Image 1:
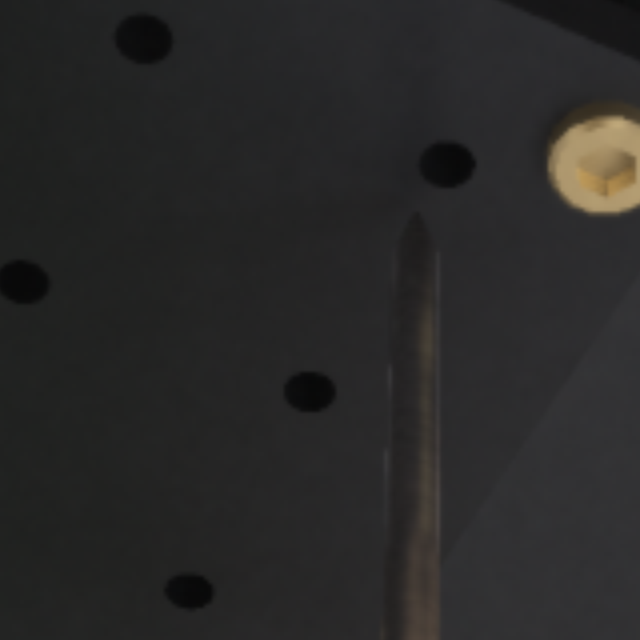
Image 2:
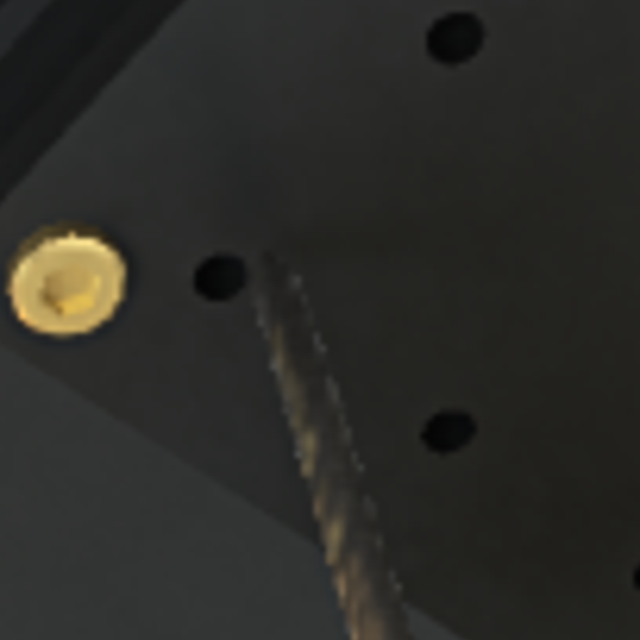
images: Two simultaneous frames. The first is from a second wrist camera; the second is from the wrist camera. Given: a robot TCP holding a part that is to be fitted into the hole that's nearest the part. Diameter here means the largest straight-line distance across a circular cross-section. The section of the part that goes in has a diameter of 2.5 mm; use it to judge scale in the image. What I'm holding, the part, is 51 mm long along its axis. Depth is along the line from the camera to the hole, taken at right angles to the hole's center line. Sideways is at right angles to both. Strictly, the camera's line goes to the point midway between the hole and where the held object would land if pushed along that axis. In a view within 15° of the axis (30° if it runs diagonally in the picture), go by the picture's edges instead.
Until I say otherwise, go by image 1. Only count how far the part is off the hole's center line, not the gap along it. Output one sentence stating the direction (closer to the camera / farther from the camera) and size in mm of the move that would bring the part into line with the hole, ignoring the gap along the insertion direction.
Move it 2.4 mm closer to the camera.
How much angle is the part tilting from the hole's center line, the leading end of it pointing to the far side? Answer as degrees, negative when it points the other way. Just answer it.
0
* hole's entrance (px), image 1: (447, 164)
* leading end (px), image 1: (416, 214)
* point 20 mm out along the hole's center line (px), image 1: (446, 411)
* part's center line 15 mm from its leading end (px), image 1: (414, 396)
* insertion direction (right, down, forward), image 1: [0.01, -0.71, 0.71]
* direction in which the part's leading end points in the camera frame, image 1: [0.01, -0.71, 0.71]
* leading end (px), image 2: (266, 253)
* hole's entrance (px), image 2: (220, 277)
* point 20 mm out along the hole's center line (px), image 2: (282, 500)
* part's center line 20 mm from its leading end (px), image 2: (333, 476)
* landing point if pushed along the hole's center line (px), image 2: (262, 243)
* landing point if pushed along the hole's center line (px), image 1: (416, 202)
